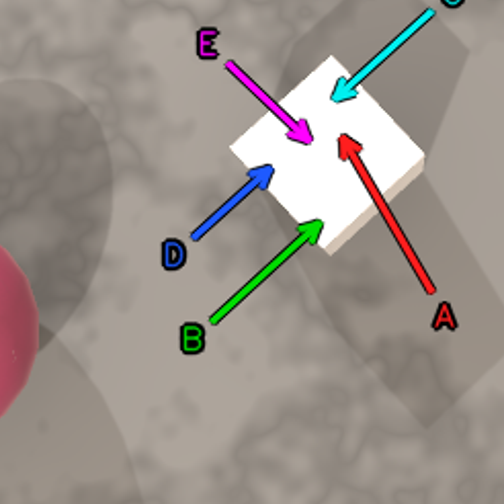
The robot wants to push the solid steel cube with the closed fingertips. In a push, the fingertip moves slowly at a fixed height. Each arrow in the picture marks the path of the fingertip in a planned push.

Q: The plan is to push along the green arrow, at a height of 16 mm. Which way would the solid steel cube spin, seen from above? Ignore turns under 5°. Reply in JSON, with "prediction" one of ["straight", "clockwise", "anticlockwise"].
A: {"prediction": "anticlockwise"}
